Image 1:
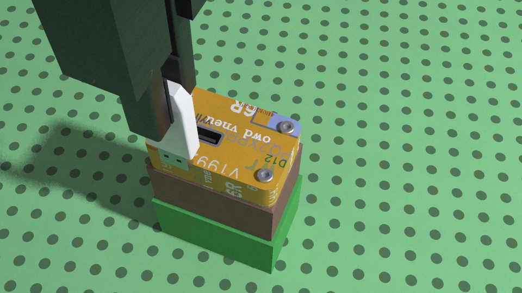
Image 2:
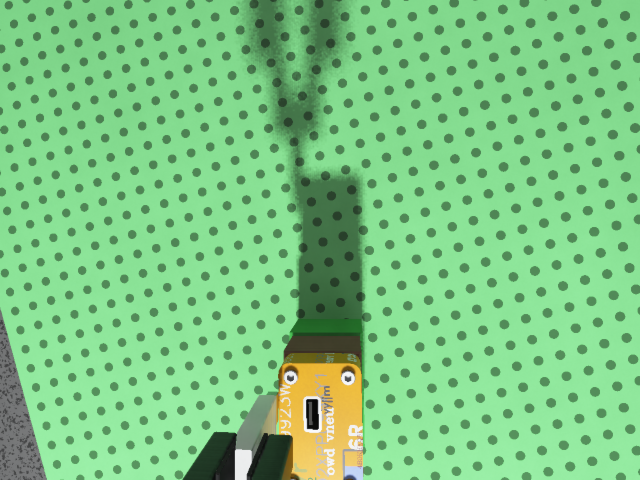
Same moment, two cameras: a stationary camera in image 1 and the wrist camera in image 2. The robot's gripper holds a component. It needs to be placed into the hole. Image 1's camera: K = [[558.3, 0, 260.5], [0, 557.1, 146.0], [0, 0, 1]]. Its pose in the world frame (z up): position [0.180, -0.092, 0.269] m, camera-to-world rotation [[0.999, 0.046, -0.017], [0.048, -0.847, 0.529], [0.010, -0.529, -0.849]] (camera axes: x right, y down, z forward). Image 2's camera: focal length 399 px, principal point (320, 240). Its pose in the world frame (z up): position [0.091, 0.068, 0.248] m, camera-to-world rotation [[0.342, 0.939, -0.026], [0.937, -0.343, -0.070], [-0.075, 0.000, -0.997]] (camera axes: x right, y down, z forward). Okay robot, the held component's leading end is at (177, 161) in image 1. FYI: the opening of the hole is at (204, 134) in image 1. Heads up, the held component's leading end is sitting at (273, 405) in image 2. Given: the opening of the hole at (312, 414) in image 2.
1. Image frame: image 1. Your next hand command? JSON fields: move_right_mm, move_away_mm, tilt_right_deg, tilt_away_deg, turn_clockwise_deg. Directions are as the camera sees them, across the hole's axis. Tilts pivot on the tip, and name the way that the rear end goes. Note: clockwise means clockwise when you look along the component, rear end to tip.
{"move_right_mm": 12.4, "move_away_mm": 11.0, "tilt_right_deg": 0, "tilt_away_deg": 0, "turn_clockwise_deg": -1}
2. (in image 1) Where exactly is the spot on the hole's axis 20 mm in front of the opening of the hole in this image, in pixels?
(200, 105)
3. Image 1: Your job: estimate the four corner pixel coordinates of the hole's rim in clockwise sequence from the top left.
(193, 124), (222, 134), (216, 145), (187, 134)
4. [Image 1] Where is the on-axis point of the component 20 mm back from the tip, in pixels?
(170, 132)
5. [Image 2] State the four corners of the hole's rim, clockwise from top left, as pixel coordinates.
(305, 398), (318, 399), (319, 429), (306, 429)
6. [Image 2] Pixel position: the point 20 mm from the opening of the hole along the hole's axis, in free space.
(307, 438)
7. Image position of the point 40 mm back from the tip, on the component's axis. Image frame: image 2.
(249, 458)
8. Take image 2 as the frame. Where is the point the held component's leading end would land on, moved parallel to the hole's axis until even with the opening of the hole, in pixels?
(274, 404)
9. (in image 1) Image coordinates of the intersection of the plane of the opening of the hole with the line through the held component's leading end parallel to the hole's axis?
(177, 163)
